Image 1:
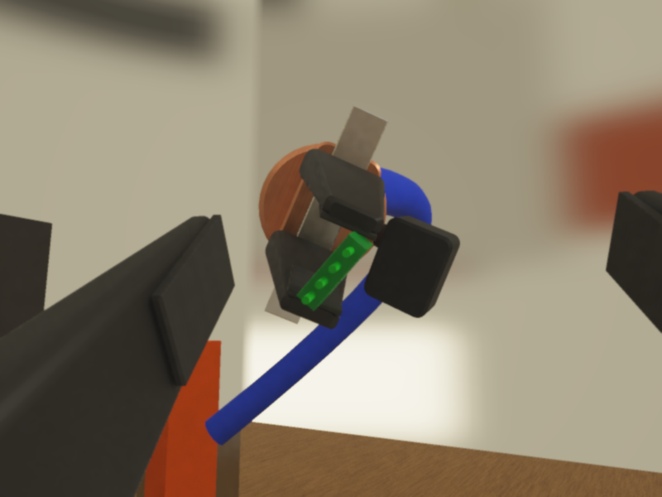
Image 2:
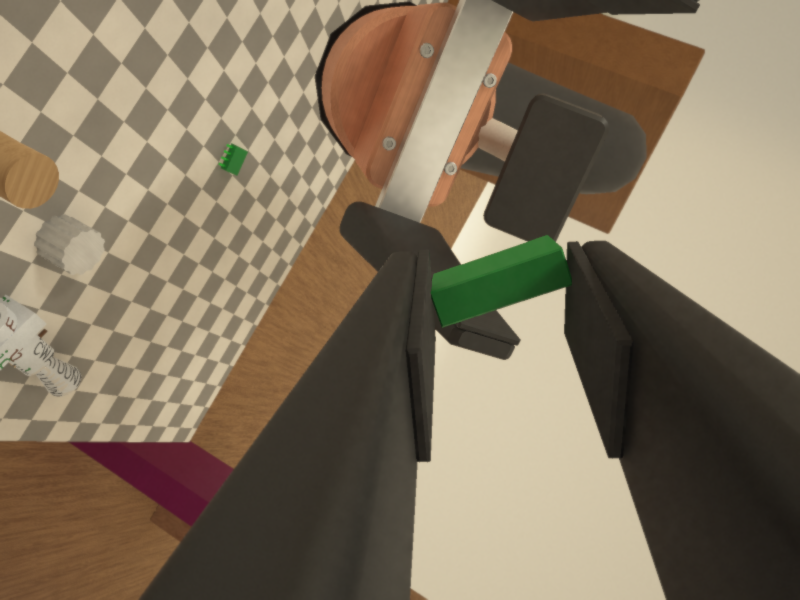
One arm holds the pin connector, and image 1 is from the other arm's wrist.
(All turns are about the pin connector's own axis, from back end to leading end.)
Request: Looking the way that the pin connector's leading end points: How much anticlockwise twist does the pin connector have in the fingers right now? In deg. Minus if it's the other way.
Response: 16
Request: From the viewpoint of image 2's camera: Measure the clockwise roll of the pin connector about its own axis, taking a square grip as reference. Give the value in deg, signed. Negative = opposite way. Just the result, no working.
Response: -16
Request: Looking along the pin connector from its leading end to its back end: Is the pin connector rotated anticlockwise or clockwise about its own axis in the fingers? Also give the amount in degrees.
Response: 16° clockwise
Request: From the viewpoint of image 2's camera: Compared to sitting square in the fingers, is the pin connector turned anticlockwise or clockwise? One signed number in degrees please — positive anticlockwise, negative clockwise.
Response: 16
